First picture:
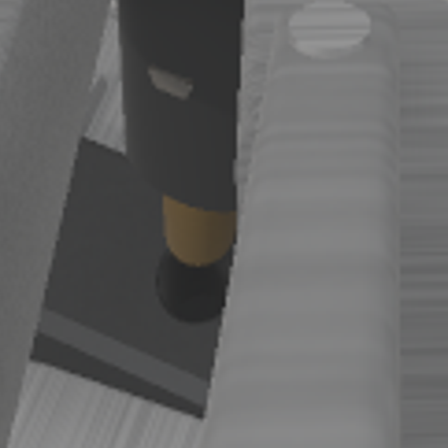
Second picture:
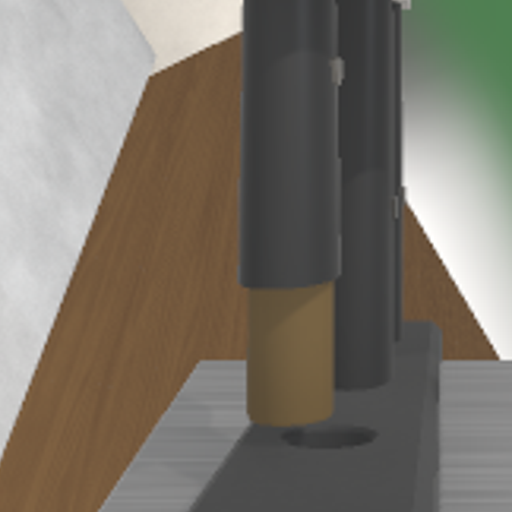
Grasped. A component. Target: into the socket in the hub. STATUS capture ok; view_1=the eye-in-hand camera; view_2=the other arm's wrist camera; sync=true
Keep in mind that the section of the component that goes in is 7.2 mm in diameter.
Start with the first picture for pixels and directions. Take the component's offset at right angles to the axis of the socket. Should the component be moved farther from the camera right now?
No
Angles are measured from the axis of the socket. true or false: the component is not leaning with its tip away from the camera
true
